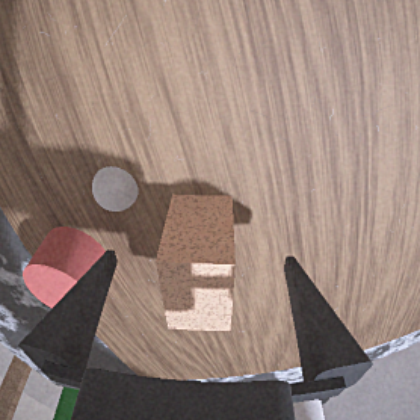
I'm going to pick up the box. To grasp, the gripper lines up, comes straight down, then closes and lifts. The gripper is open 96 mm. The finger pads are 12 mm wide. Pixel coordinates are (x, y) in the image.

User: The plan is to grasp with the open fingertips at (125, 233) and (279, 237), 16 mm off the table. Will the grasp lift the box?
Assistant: Yes.
